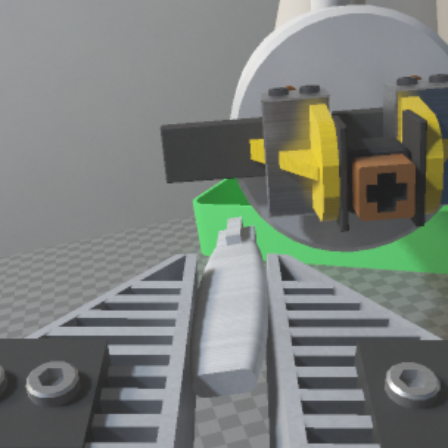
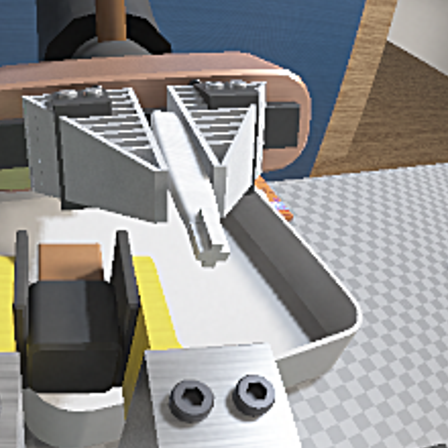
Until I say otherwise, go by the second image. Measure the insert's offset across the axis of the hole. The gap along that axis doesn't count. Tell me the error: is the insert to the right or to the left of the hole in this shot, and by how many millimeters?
To the right, 28.7 millimeters
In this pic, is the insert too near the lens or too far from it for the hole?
Too far
